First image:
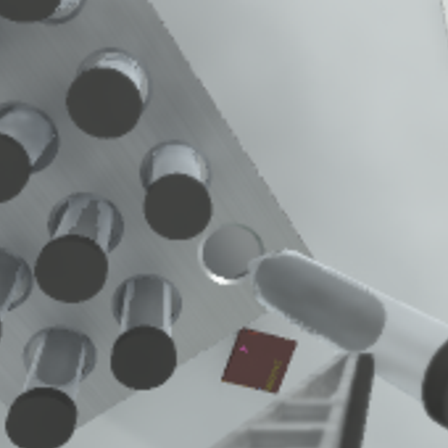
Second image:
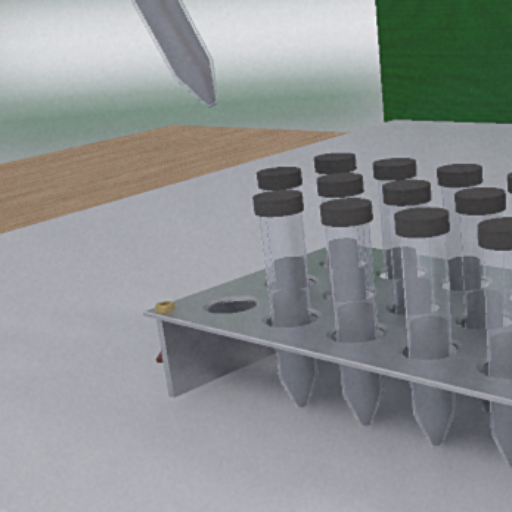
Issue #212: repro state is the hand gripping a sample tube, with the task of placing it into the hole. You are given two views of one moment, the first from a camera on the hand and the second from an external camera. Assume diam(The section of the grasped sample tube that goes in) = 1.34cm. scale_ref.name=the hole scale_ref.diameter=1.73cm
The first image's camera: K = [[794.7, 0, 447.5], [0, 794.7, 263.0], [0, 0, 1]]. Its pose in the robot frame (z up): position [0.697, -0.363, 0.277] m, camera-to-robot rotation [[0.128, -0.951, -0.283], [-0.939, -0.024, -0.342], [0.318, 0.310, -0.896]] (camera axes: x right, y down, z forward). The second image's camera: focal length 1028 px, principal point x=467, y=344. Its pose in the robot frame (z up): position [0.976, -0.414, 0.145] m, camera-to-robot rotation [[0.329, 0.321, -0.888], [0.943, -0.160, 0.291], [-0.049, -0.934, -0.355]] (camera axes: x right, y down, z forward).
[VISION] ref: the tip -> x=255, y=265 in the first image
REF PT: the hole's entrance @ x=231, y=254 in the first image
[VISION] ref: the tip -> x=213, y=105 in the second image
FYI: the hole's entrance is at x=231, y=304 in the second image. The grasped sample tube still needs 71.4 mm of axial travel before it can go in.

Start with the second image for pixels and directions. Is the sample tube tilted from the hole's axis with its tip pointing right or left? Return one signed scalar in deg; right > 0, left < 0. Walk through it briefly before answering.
Tip at x=213, y=105
30 mm back along its center line: x=163, y=13
If it were straight, that would be at x=199, y=4
The difference has a component of 36.8 px left
At about 3.43 px/mm, that's 36.8 / 3.43 = 10.7 mm
Its tail end leans asin(10.7 / 30) = 21° that way, so its tip points right
Answer: +21

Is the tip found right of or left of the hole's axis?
Right

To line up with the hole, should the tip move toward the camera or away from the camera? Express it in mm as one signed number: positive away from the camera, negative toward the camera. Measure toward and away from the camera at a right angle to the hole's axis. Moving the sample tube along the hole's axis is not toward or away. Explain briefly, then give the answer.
The second image: tip at x=213, y=105, hole at x=231, y=304
The first image: tip at x=255, y=265, hole at x=231, y=254
Let g be the gap along the axis, d the offset away from the second image's camera, and s the offset to the right in the second image
s ≈ 2.7 mm
In the second image it looks 62.3 mm out along the axis: 0.95 g + 0.3 d = 62.3
In the first image it looks 3.7 mm out along the axis: 0.31 g + 0.89 d - 0.34 s = 3.7
Solving: g = 71.8 mm, d = -19.8 mm
Answer: +19.8
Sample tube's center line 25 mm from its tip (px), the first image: x=314, y=297
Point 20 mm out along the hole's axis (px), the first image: x=236, y=274
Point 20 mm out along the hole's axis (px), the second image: x=224, y=249
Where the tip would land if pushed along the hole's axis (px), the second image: x=242, y=320
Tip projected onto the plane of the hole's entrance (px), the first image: x=231, y=192

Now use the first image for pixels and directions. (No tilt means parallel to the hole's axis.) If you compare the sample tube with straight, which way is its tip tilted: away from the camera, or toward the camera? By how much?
Toward the camera, 4 degrees

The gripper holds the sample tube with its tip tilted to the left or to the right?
The tip is tilted to the left.

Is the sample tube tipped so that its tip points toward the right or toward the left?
Its tip points toward the left.
